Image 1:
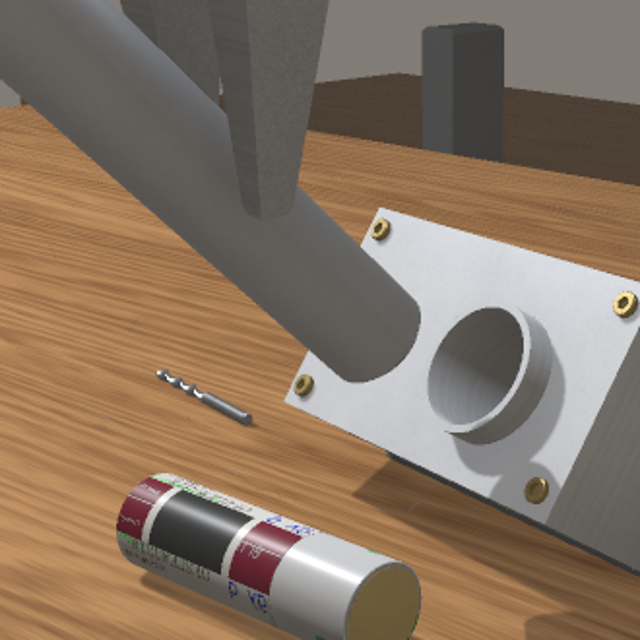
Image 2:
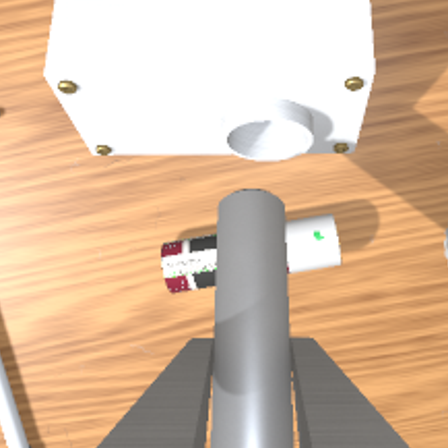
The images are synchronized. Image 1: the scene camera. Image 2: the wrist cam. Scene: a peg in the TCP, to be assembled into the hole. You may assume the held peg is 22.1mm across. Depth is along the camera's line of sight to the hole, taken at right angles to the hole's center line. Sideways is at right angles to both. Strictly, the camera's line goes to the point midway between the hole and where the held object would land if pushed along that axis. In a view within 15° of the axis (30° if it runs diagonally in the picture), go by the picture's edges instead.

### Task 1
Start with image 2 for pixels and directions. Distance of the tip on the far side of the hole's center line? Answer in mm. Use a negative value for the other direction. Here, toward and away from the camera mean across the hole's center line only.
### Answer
5

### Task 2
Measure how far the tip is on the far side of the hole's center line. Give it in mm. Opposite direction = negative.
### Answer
5

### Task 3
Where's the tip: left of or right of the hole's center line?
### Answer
left

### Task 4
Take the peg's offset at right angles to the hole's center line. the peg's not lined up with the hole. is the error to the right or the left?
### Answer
to the left

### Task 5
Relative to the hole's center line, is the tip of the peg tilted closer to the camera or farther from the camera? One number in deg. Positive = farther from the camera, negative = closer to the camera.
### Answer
11

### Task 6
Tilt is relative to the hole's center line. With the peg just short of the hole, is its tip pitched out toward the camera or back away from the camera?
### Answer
Back away from the camera
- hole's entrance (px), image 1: (474, 365)
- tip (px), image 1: (382, 342)
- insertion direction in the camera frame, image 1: [0.63, 0.36, 0.69]
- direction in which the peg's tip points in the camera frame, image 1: [0.52, 0.52, 0.67]
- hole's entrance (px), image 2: (267, 140)
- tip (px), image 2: (251, 203)
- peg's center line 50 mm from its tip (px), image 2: (252, 350)
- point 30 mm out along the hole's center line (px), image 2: (267, 225)
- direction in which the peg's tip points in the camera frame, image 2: [-0.01, -0.85, 0.53]
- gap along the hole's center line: 21 mm
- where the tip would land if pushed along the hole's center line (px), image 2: (251, 147)
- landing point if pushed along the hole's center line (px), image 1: (449, 379)
